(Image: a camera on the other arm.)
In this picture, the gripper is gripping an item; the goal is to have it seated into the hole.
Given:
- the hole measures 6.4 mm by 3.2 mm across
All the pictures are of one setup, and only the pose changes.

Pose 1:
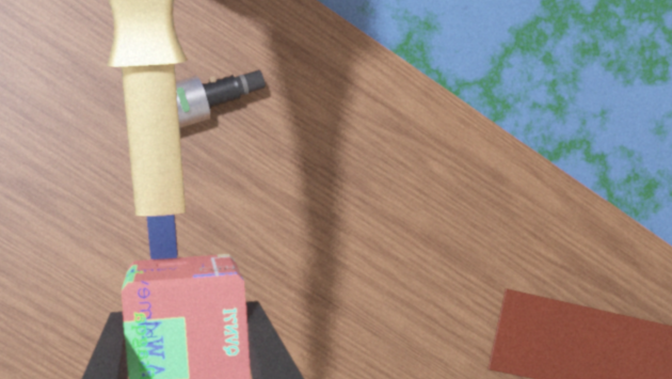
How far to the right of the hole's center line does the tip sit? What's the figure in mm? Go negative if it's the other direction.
-1.4
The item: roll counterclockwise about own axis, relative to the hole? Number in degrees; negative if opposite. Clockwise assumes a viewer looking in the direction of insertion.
-4
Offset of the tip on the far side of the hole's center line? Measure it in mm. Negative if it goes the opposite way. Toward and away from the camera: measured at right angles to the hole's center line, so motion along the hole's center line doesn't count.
5.8
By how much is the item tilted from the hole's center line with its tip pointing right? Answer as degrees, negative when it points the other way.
0
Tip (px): [164, 256]

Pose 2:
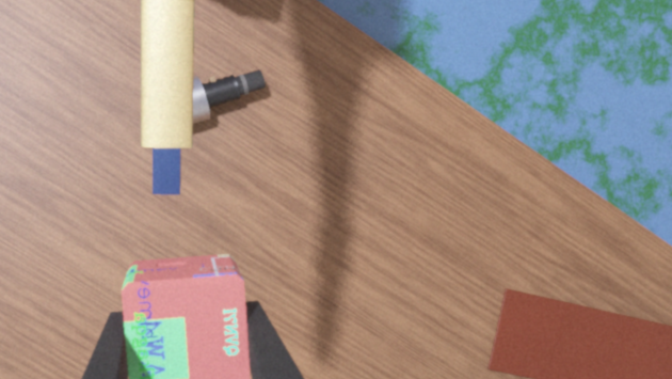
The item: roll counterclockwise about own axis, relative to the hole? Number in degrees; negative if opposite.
0
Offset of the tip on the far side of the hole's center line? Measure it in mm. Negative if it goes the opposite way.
4.3
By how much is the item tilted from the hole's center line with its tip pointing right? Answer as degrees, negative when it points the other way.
-5
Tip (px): [166, 193]

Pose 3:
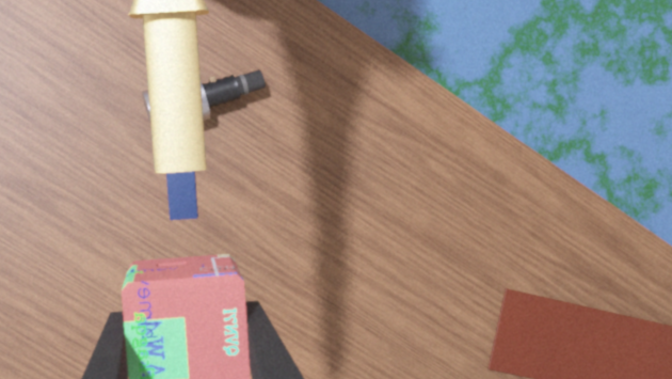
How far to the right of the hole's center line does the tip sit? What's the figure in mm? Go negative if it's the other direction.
3.2
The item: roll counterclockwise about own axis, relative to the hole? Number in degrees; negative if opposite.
-3
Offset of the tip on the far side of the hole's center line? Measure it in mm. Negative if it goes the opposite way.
0.1
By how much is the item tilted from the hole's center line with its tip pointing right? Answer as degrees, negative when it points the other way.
0
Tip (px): [184, 218]

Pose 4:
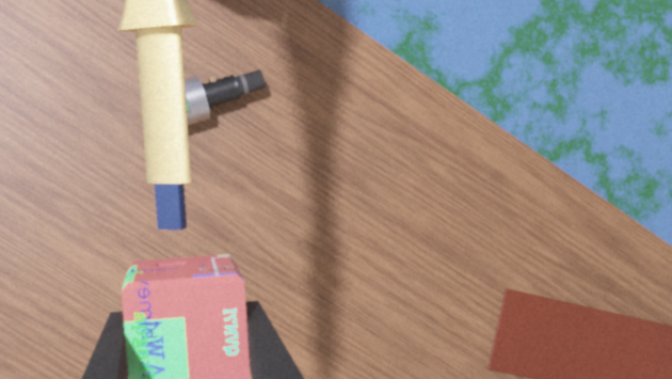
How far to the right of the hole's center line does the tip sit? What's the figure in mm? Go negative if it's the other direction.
0.7
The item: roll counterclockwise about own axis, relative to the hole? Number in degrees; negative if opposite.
-31
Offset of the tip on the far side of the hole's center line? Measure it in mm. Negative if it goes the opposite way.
3.4
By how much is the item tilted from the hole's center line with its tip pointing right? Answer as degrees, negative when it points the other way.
0
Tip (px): [172, 228]

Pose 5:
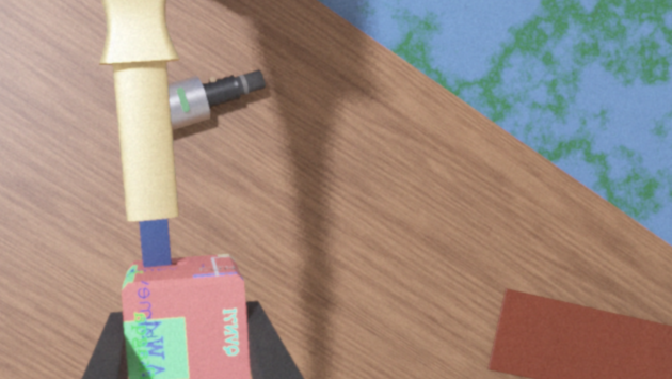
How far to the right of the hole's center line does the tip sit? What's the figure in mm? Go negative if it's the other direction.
-3.0
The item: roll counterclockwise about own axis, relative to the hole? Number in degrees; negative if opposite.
6
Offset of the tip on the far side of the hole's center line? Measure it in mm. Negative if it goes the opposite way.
-1.3
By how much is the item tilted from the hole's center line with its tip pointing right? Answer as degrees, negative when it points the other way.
0
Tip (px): [157, 265]
